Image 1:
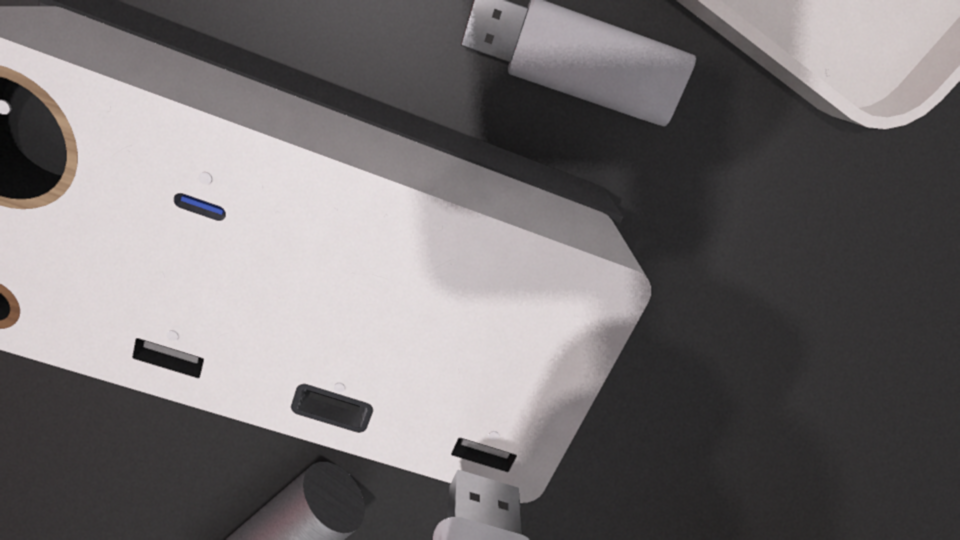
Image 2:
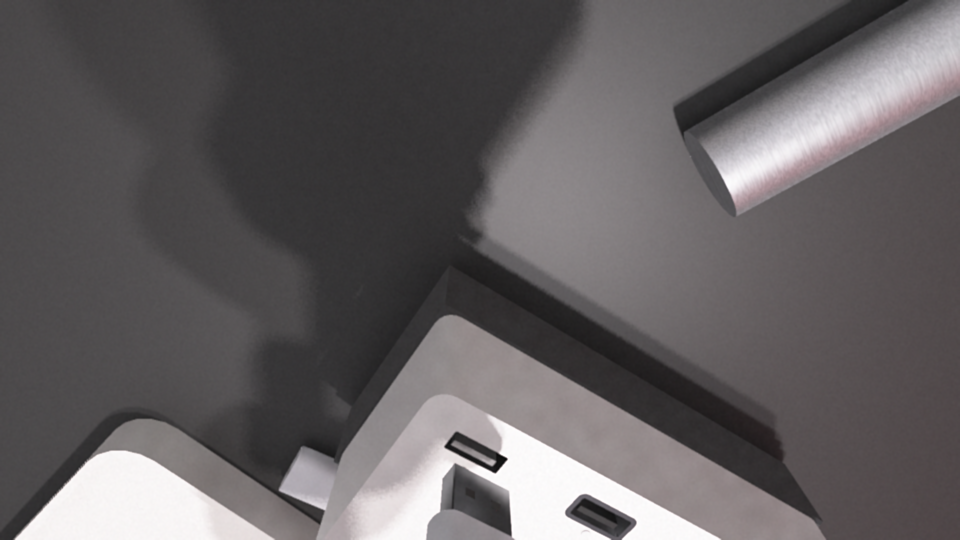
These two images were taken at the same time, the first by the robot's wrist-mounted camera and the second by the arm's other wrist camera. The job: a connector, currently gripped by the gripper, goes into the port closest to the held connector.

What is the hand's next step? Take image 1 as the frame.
It's lined up and straight, so slide it straight in.
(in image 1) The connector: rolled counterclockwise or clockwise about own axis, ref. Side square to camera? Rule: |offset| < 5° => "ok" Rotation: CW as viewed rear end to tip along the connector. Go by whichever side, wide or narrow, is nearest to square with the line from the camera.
Clockwise
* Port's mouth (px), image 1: [483, 455]
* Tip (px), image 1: [484, 486]
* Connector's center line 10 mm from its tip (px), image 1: [484, 530]
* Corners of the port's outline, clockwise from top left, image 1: [458, 436], [517, 454], [508, 472], [450, 455]
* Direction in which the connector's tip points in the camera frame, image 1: [0.00, -0.40, 0.92]
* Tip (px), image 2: [476, 484]
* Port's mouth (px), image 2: [476, 452]
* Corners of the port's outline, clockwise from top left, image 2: [456, 430], [509, 458], [495, 474], [443, 447]
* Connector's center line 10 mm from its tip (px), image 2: [475, 527]
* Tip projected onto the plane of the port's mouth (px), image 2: [476, 452]
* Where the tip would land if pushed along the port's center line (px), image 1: [483, 455]
